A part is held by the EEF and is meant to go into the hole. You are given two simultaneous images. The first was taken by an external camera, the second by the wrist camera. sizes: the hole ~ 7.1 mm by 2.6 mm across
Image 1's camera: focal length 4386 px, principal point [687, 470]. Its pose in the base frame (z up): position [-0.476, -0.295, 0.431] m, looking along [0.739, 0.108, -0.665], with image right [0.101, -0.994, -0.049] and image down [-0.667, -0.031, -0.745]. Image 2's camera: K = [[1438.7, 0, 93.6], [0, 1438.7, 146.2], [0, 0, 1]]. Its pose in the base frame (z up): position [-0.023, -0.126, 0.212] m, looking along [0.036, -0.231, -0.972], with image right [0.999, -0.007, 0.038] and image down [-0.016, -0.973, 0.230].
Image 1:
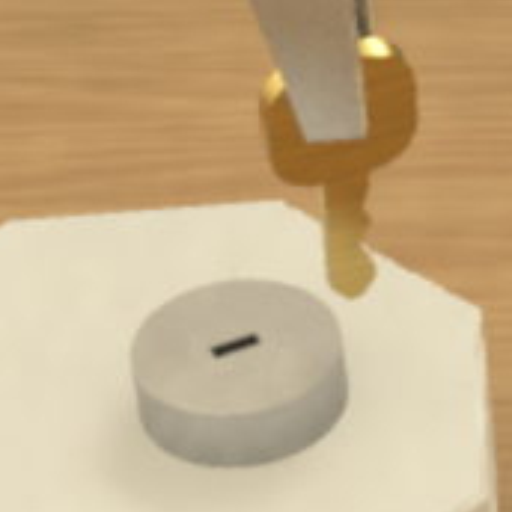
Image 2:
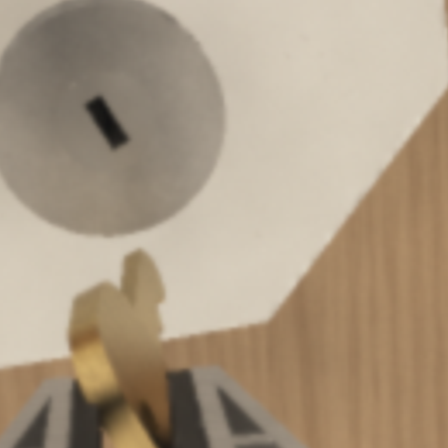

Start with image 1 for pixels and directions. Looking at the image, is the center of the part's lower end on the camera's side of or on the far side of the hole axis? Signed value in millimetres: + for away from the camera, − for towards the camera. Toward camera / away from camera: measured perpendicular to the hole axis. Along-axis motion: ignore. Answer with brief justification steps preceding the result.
Image 1: leading end at [353, 292], hole at [235, 345]
Image 2: leading end at [146, 266], hole at [106, 122]
Let g be the gap along the axis, d the offset away from image 1's camera, and s the offset to the right in image 1
s ≈ 17.3 mm
In image 1 it looks 5.0 mm out along the axis: 0.77 g + 0.64 d - 0.01 s = 5.0
In image 2 it looks 0.9 mm across the axis (right is positive): 1.0 d + 0.05 s = 0.9
Solving: g = 6.7 mm, d = 0.0 mm
Final answer: 0.0
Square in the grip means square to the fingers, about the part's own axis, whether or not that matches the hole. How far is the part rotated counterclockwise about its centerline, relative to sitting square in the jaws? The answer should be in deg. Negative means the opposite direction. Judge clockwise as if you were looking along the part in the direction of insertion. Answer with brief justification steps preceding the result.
Across its leading end, its midline runs from [346, 294] to [359, 290]
Square in the fingers, that would run from [345, 292] to [360, 292]
So it's rolled about 25° counterclockwise
Final answer: 25
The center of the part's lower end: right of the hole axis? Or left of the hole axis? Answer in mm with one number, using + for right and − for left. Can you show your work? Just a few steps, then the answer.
Leading end at [353, 292], hole at [235, 345]
Gap along the axis ≈ 6.7 mm
Pushed straight in, it lands at [357, 329]
Its miss has a component of 123.1 px right
Scale that way ≈ 7.12 px/mm
Offset = 123.1 / 7.12 = 17.3 mm
Final answer: 17.3
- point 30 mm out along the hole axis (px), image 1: [209, 178]
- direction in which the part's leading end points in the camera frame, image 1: [0.00, 0.67, 0.74]
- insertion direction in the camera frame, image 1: [0.05, 0.74, 0.67]
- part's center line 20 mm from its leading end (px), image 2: [140, 333]
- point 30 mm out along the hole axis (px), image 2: [120, 183]
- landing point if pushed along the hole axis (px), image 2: [142, 249]
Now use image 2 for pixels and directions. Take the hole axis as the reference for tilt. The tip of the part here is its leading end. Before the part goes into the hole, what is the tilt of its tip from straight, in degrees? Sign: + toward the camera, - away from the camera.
+2°
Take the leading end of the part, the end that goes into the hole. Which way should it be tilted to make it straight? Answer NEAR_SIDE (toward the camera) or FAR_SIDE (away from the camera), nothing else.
FAR_SIDE
